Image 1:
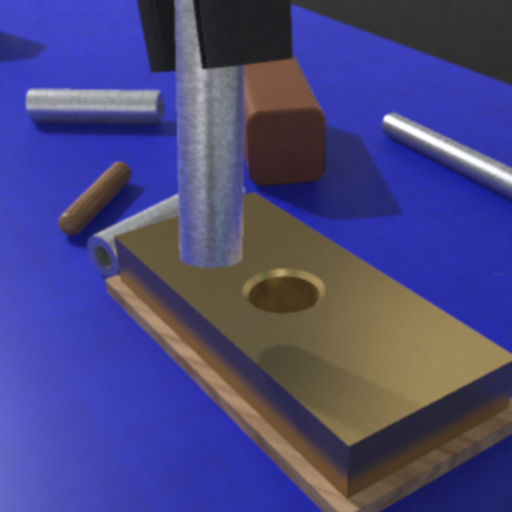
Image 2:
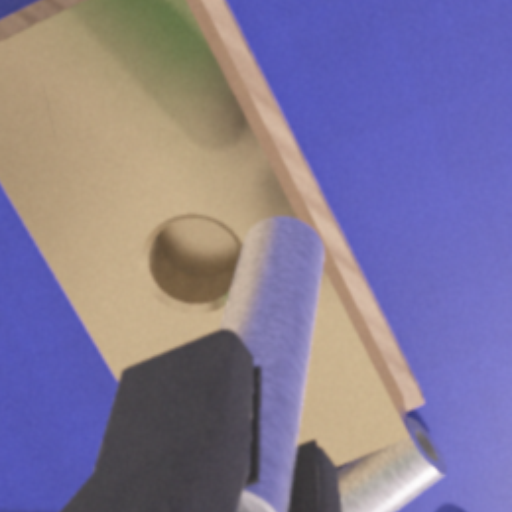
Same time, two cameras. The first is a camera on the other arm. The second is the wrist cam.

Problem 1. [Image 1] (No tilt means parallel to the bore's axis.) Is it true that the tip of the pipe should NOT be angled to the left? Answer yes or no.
yes
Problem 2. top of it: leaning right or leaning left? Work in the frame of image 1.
right
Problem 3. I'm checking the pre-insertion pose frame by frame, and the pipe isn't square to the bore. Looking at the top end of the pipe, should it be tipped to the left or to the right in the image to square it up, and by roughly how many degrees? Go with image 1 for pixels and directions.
To the left, about 4°
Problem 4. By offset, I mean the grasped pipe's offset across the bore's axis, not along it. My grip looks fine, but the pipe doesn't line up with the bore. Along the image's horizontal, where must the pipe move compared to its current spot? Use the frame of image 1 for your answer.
To the right of it.
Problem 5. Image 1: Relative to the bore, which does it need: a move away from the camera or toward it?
away
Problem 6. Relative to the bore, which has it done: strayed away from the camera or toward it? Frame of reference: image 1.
toward
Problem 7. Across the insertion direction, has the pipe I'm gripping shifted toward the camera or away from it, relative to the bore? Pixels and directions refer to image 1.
It has shifted toward the camera.
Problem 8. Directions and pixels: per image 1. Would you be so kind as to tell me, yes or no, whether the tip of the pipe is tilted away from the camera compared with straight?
No
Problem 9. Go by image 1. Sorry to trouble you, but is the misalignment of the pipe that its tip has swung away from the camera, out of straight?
No
